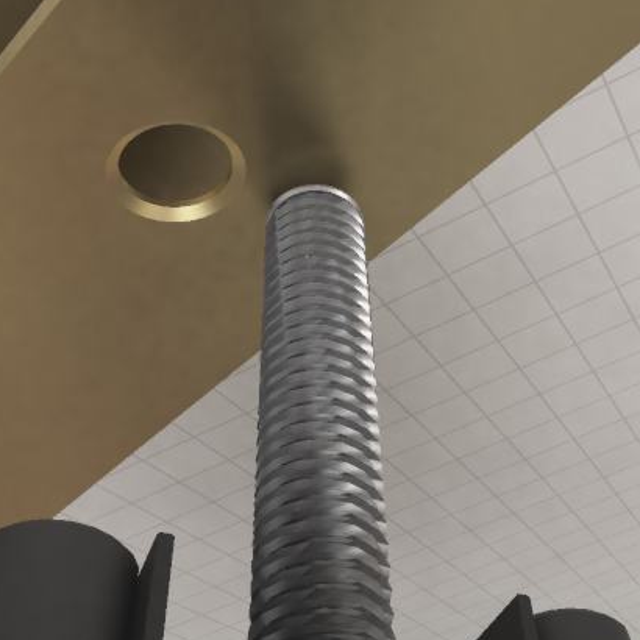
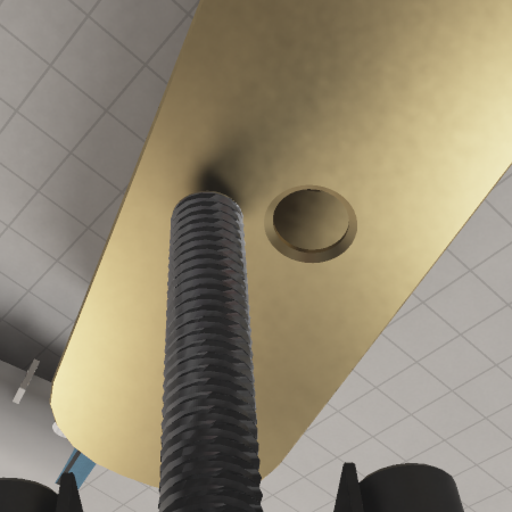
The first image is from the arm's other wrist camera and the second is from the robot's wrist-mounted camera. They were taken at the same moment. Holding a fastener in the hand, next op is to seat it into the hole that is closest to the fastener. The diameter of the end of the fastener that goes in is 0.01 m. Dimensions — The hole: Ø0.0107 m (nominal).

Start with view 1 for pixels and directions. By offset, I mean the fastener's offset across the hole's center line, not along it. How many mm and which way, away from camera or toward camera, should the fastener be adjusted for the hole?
6.7 mm toward the camera.

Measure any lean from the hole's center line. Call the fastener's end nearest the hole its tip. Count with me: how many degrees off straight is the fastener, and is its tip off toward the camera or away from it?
9 degrees, away from the camera.

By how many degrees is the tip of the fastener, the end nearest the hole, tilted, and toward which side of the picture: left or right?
7° to the right

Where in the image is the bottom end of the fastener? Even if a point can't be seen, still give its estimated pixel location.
x=315, y=221

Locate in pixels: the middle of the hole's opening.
x=176, y=173

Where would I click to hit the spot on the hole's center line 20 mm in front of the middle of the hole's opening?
x=190, y=341

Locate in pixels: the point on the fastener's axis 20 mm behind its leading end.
x=317, y=367

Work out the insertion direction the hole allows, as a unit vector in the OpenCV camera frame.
[-0.19, -0.76, 0.62]

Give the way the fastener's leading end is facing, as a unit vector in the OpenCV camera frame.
[-0.07, -0.67, 0.74]

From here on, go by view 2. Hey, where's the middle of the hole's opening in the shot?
x=310, y=225

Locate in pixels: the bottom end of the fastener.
x=207, y=217

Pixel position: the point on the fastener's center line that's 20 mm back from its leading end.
x=208, y=324

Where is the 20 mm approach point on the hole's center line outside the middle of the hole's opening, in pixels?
x=301, y=319

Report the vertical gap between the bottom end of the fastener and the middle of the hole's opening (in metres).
0.0022 m

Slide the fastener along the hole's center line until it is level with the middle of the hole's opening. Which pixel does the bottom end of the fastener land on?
x=209, y=209

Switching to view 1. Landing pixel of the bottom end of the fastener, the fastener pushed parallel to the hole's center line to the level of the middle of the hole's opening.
x=312, y=205

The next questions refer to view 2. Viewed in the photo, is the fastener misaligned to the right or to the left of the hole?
Left

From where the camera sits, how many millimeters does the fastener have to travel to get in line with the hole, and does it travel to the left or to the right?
14.2 mm, to the right
